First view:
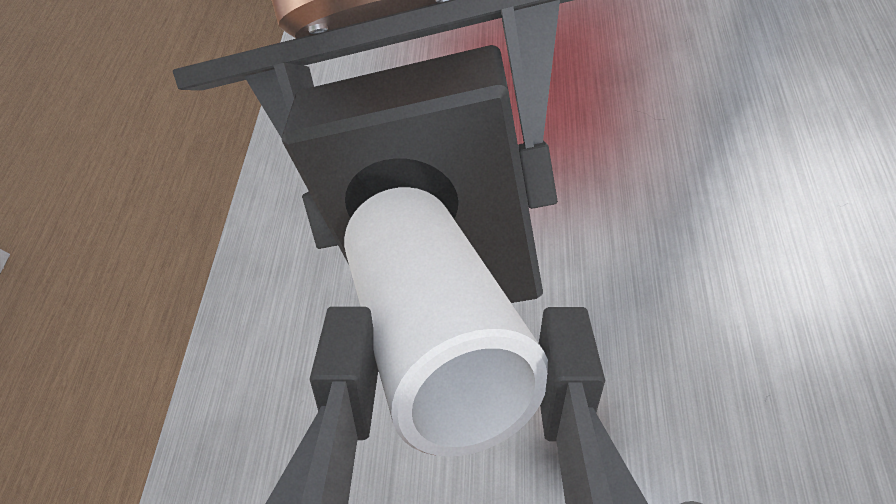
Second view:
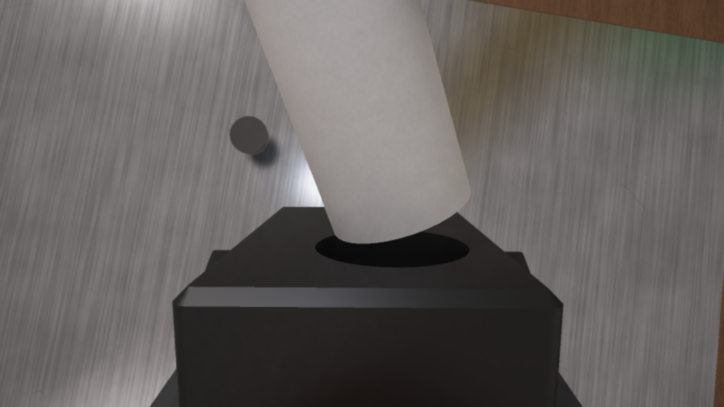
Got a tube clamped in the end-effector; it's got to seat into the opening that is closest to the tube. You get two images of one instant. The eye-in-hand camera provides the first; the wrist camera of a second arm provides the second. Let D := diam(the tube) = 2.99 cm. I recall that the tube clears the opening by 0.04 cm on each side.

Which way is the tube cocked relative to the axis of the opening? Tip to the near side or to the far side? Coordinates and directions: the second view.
Far side
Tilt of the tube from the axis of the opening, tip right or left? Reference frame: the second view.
Right
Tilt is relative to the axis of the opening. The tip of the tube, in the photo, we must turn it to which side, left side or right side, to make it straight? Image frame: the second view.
left
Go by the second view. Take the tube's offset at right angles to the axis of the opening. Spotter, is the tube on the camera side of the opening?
No
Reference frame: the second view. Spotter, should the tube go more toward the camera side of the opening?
Yes
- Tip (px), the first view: [400, 238]
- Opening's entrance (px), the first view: [402, 204]
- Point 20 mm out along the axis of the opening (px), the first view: [399, 258]
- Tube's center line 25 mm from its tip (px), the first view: [423, 288]
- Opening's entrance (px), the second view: [391, 245]
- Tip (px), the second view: [400, 207]
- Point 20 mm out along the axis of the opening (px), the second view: [392, 145]
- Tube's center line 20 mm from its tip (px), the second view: [371, 117]
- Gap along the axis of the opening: 0.0068 m
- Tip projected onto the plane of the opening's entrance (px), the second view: [399, 238]
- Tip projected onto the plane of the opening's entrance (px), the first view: [400, 221]
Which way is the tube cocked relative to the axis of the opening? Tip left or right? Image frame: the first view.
Left
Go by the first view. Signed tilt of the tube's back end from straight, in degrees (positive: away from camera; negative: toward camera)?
-17°
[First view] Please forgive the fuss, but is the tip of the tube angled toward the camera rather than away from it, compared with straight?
No
